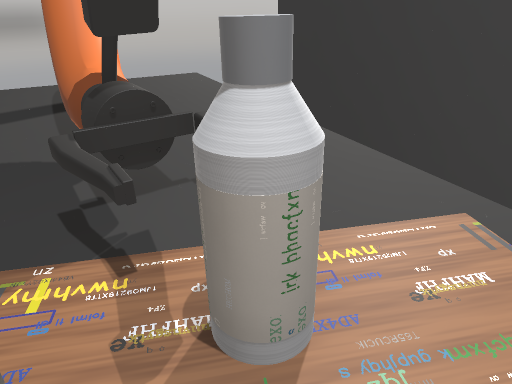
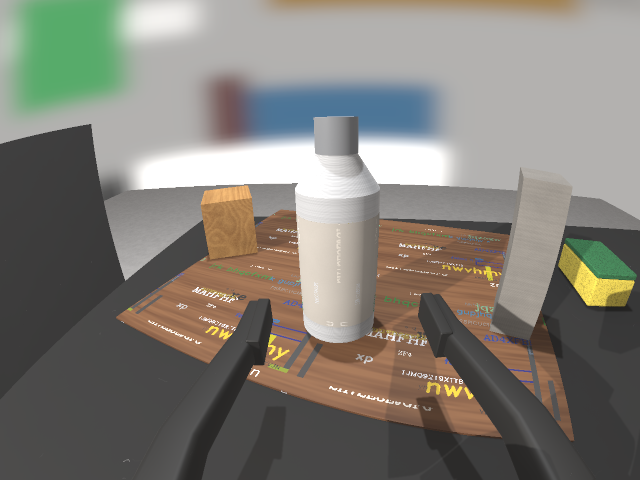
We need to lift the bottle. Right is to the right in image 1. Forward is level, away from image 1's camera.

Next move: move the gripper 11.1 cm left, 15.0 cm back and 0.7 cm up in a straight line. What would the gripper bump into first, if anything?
The tall block
